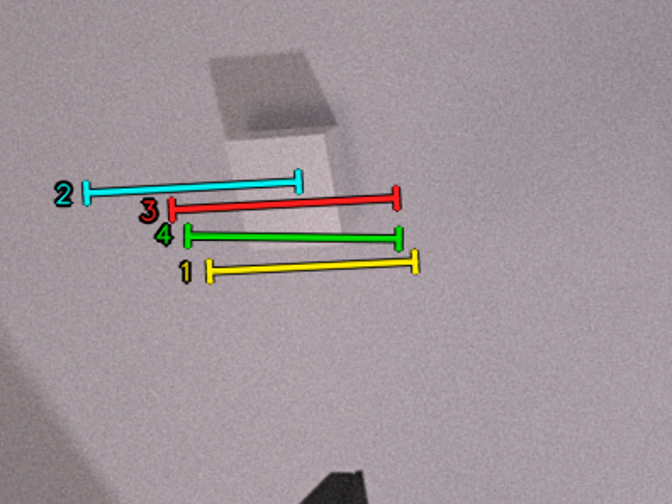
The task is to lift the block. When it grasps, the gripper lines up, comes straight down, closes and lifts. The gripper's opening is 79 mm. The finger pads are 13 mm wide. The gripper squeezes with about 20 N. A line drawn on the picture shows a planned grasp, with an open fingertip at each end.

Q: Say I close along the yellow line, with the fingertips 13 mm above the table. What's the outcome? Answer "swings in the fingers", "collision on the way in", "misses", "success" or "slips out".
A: misses
